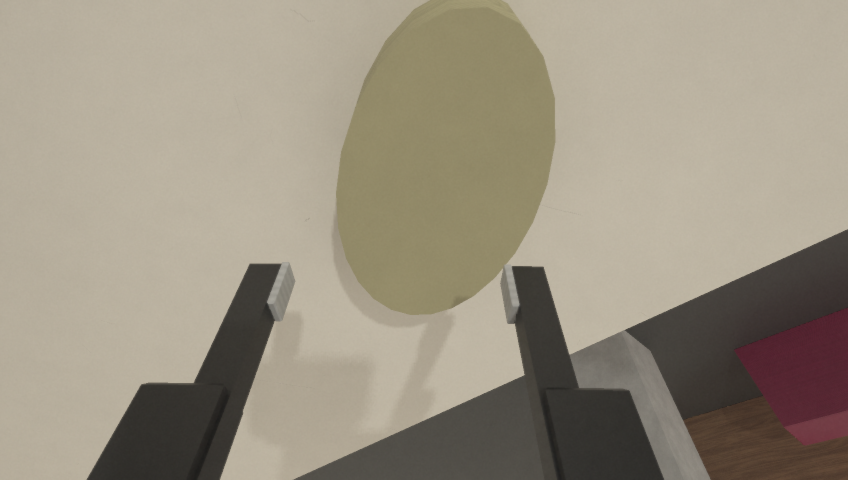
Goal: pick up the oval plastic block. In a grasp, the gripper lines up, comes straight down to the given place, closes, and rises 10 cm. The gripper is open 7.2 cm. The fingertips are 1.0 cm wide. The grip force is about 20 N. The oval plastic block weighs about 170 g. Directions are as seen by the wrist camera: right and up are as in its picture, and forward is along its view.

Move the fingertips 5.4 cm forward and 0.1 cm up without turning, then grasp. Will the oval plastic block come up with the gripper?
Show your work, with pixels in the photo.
Open fingertips: [330, 259] and [479, 261]
Their height above the table: 0.9 cm
Way in: a finger hits the oval plastic block at [482, 286].
Answer: No
